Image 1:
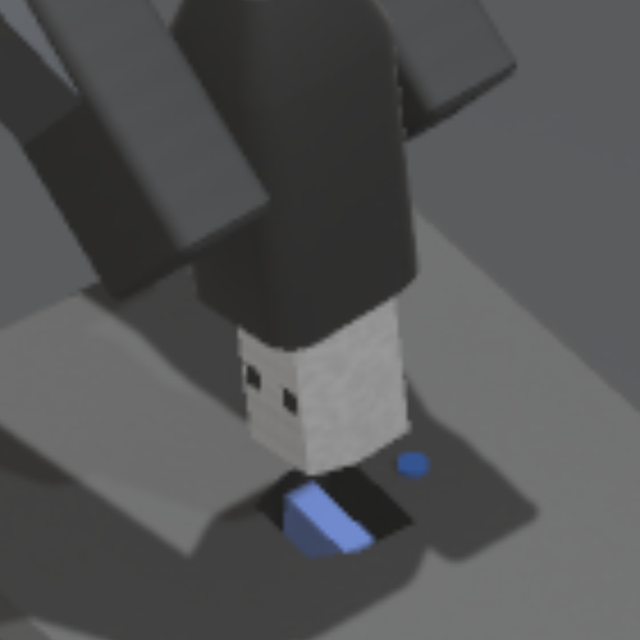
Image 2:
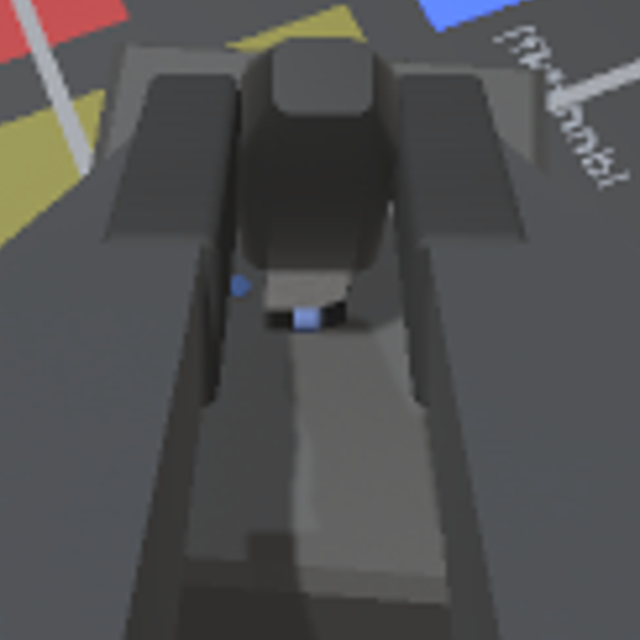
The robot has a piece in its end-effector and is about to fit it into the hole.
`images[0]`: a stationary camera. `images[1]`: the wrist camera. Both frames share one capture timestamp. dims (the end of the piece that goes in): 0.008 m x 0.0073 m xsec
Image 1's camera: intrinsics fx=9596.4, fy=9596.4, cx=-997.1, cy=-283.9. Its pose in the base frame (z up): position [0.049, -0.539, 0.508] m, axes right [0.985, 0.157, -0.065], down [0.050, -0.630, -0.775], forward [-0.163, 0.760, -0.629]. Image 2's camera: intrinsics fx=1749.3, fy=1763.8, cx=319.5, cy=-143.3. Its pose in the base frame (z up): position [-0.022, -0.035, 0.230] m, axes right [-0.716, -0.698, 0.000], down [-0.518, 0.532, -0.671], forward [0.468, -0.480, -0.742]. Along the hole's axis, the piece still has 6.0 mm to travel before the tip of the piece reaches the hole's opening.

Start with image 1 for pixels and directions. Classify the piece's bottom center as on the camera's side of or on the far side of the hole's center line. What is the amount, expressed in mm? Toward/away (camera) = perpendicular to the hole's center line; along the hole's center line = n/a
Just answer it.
far side, 0.7 mm
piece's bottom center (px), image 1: (324, 432)
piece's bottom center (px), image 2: (306, 268)
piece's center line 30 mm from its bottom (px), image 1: (279, 57)
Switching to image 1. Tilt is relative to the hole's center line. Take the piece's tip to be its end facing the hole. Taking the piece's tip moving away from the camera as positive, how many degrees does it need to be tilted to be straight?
4°
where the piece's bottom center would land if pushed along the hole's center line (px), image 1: (322, 500)
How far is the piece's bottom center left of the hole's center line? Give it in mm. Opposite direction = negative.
0.5
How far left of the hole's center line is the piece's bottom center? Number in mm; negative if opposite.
0.5
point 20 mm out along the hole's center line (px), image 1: (336, 276)
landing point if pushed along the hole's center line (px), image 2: (306, 300)
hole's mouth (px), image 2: (307, 292)
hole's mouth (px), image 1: (329, 508)
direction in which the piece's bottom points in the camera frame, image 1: [0.17, 0.81, 0.56]
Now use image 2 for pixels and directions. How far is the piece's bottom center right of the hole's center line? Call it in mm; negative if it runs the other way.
-0.1
